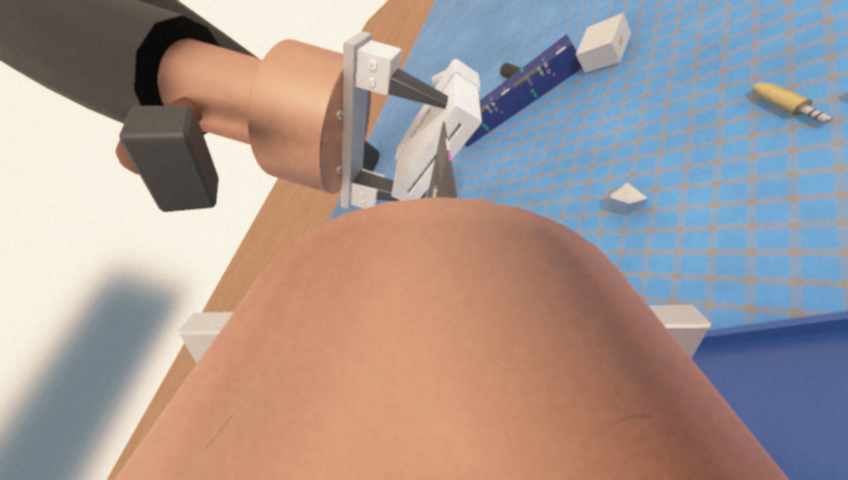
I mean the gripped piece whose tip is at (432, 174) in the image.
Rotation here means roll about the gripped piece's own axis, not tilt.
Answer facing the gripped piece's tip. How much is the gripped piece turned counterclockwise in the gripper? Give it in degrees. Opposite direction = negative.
+13
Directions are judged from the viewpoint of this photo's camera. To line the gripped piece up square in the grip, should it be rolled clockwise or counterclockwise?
Counterclockwise
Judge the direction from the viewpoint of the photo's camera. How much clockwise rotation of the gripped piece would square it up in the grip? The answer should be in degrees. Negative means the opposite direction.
-13
